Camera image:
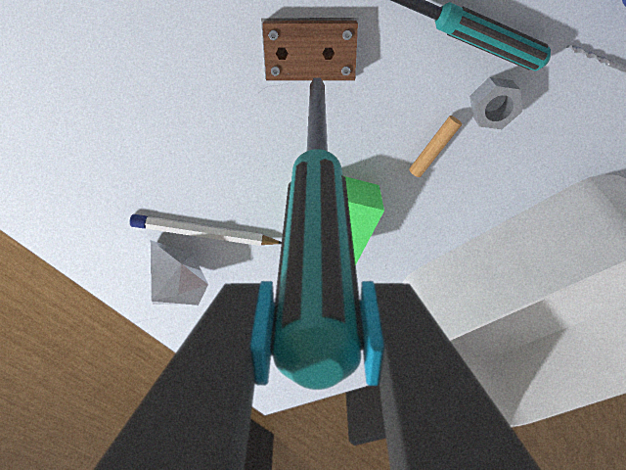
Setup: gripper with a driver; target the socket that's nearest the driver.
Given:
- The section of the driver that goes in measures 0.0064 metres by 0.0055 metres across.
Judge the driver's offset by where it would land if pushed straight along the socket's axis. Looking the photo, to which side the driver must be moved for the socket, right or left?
Right
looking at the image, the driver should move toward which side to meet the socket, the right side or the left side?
the right side
